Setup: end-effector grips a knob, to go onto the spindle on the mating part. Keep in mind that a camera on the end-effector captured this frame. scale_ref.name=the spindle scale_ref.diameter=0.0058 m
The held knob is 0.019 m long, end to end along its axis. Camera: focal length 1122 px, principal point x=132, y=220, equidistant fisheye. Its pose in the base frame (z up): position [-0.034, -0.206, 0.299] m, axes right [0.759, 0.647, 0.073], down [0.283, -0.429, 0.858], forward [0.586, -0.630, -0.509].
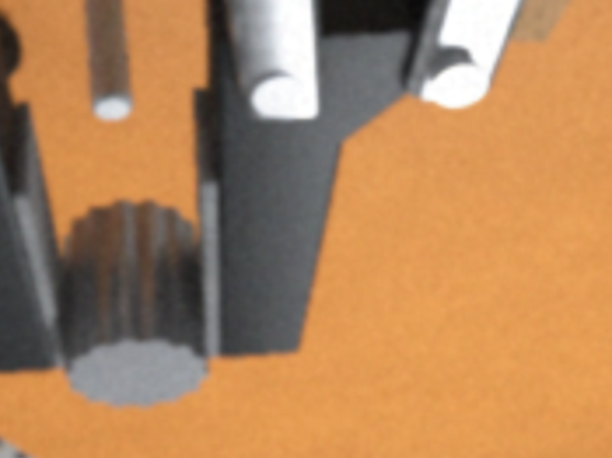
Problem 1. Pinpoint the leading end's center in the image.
x=130, y=239
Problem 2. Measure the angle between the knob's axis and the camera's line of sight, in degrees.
55°
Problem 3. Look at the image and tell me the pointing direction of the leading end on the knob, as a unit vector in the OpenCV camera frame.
[-0.04, -0.81, 0.59]
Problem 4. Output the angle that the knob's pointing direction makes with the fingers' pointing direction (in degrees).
90°
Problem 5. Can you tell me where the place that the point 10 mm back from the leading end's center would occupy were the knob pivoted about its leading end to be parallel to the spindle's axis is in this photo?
x=136, y=311
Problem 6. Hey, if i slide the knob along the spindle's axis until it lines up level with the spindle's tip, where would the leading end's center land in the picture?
x=118, y=98
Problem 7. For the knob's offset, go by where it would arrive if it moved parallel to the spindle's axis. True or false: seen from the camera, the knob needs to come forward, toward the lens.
False
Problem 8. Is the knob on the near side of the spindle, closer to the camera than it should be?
Yes
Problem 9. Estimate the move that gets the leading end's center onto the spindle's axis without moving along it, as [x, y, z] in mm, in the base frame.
[0.9, -2.5, 0.0]
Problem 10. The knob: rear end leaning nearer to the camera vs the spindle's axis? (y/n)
Yes
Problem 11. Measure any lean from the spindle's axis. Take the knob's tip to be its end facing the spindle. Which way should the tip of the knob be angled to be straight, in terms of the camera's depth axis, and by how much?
Toward the camera, 5°
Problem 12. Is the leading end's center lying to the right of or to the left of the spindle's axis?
Right
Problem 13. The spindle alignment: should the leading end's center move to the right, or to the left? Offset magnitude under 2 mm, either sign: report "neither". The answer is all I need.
neither
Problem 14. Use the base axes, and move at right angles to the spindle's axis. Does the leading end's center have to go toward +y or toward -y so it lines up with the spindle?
-y
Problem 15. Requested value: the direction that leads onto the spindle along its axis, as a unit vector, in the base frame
[0.00, 0.00, -1.00]
